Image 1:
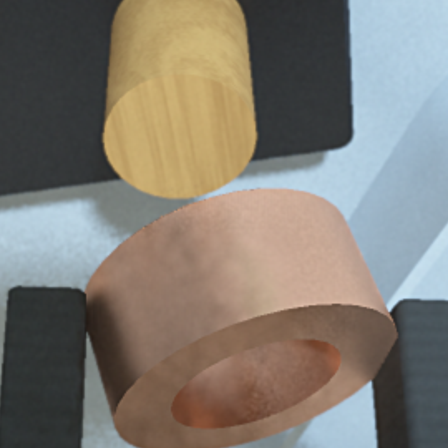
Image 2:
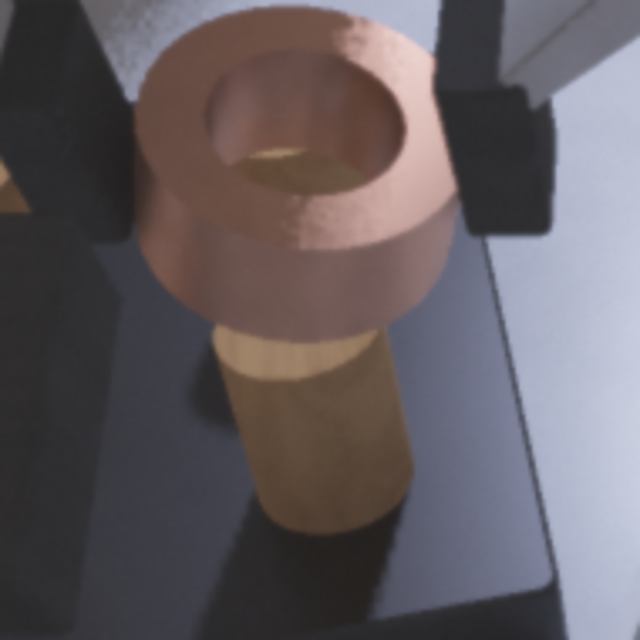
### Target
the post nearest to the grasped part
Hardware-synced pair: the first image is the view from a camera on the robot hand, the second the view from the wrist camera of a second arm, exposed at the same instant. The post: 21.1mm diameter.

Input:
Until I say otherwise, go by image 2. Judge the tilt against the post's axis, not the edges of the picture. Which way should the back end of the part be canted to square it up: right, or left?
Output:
It should be canted left.

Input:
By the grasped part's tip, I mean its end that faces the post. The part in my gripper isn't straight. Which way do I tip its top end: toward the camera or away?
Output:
Away from the camera.

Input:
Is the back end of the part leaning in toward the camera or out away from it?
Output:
toward

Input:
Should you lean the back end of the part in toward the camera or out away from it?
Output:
away

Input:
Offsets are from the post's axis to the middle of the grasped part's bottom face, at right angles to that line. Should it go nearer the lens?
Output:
No

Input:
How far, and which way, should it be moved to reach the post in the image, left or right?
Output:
2.7 mm left

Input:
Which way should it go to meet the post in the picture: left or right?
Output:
Left

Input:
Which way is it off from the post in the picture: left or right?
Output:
Right
